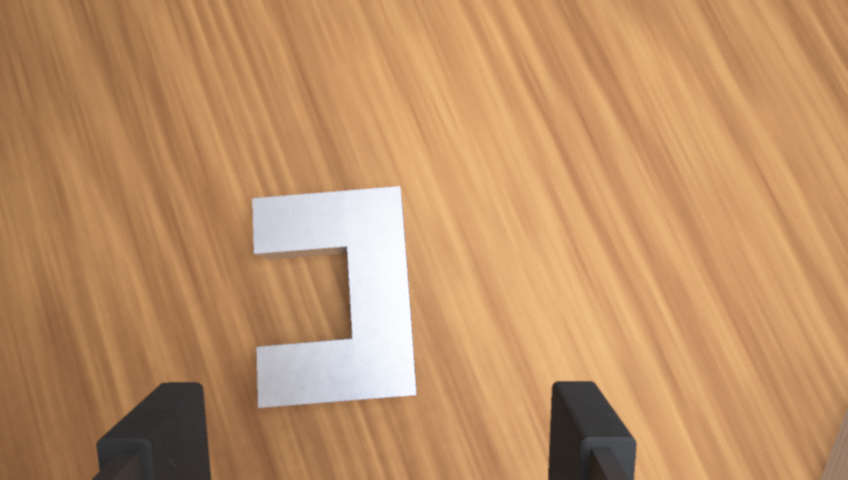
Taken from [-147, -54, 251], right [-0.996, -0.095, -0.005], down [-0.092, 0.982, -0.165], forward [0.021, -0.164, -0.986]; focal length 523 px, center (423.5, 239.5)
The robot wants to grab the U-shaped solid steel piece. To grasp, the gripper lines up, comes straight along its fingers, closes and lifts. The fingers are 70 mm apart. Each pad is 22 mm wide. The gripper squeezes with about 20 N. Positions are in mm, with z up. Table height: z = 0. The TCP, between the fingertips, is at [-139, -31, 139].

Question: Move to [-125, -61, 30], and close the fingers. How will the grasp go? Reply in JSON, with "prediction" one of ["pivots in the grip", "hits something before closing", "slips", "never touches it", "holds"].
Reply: {"prediction": "never touches it"}
